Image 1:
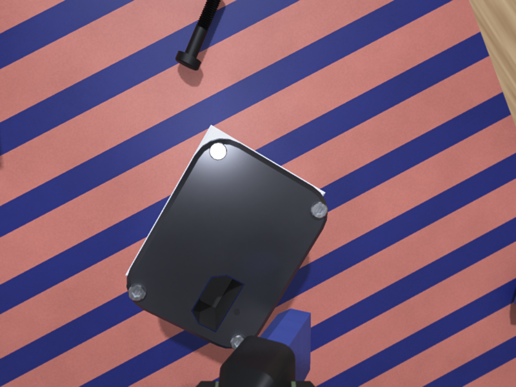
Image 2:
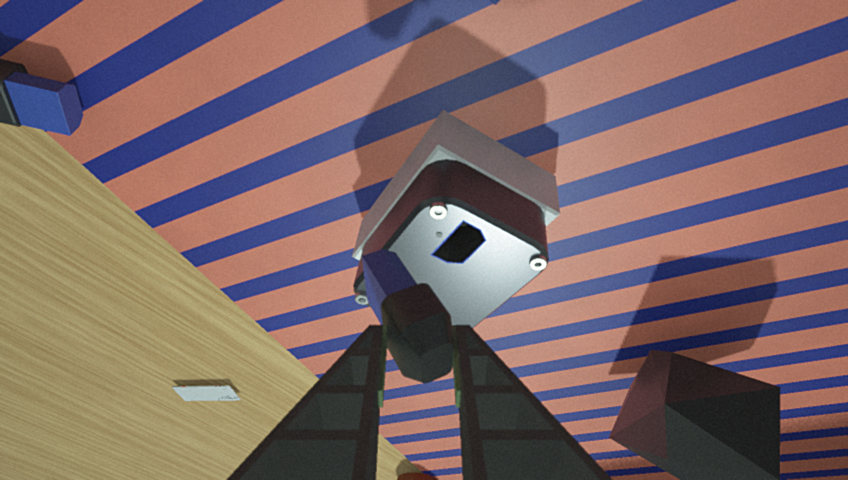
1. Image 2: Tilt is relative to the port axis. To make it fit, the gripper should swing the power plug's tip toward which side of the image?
Right
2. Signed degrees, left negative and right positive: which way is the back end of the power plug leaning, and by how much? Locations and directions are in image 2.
+31.3°
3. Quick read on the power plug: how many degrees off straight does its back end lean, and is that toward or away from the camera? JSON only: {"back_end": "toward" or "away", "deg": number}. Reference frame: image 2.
{"back_end": "toward", "deg": 8.7}
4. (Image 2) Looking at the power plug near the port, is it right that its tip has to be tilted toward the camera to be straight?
Yes
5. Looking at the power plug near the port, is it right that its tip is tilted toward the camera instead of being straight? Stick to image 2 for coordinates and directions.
No
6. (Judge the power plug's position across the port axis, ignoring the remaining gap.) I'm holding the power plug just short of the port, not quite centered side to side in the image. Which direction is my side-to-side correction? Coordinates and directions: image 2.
Rightward.
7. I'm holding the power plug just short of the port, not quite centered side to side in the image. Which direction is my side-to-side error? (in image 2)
Leftward.
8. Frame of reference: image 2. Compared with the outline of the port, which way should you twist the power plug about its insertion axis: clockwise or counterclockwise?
Twist it clockwise.
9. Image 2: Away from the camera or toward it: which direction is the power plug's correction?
Away from the camera.
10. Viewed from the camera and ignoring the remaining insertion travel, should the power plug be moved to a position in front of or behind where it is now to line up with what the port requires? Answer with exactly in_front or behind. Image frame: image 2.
behind
